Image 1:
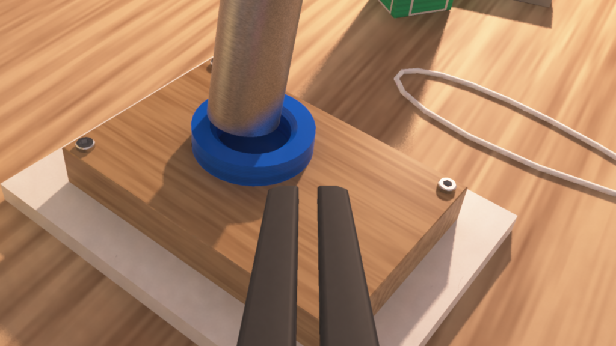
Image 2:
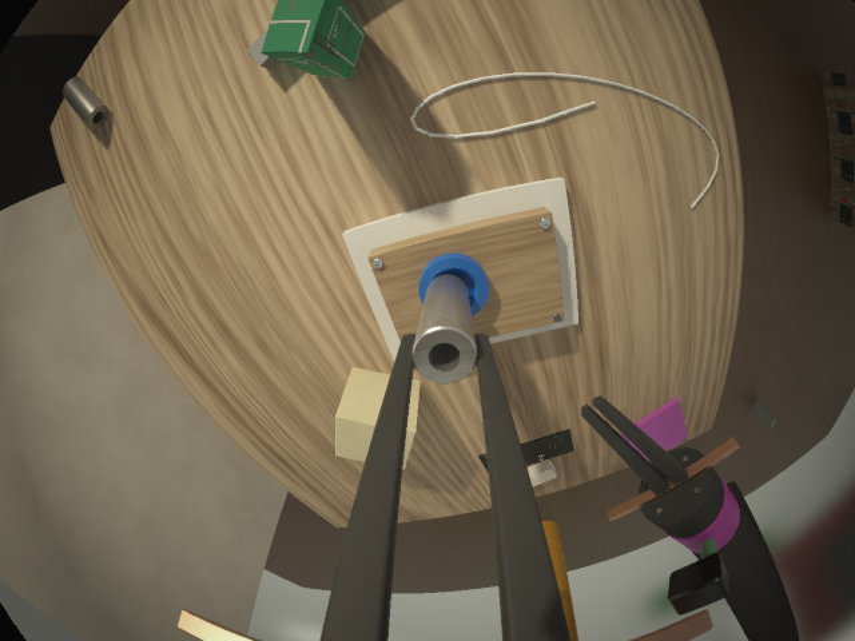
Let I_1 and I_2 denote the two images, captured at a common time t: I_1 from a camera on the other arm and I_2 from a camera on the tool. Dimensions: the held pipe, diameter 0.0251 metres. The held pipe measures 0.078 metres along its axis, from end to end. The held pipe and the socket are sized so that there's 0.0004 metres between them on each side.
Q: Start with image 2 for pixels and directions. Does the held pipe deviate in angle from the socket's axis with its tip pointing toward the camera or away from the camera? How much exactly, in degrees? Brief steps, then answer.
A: If it were straight, the held pipe would be seen about 26° from end-on
It's seen about 18° from end-on
Its rear end leans 26 - 18 = 8° toward the camera, so its tip points away from the camera
=> away, 8°

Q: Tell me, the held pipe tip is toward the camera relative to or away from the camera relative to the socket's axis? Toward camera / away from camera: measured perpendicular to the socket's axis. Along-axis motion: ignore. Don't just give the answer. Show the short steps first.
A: Image 2: tip at (447, 294), socket at (453, 291)
Image 1: tip at (243, 115), socket at (253, 124)
Let g be the gap along the axis, d the offset away from image 2's camera, and s the offset to the right in image 2
s ≈ -4.1 mm
In image 2 it looks 2.0 mm out along the axis: 0.43 g + 0.9 d + 0.02 s = 2.0
In image 1 it looks 3.0 mm out along the axis: 0.77 g - 0.4 d - 0.5 s = 3.0
Solving: g = 2.0 mm, d = 1.4 mm
=> away

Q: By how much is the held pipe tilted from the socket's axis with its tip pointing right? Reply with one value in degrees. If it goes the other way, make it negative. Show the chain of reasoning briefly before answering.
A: Tip at (447, 294)
50 mm back along its center line: (445, 328)
If it were straight, that would be at (447, 341)
The difference has a component of 1.4 px left
At about 2.16 px/mm, that's 1.4 / 2.16 = 0.6 mm
Its rear end leans asin(0.6 / 50) = 1° that way, so its tip points right
=> 1

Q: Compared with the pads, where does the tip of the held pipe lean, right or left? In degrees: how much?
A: right, 1°
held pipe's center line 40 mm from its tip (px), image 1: (260, 8)
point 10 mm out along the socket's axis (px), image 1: (254, 101)
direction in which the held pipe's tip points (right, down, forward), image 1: [-0.18, 0.78, 0.60]
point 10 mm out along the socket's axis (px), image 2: (454, 298)
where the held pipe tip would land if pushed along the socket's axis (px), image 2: (447, 293)
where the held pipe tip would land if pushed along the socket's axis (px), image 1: (243, 119)

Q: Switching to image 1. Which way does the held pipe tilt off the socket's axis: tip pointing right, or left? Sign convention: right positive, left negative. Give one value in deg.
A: -6

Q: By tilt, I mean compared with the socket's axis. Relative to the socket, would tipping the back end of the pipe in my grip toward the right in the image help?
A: No

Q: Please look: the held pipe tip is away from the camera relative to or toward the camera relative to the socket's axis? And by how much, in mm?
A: away, 2.3 mm
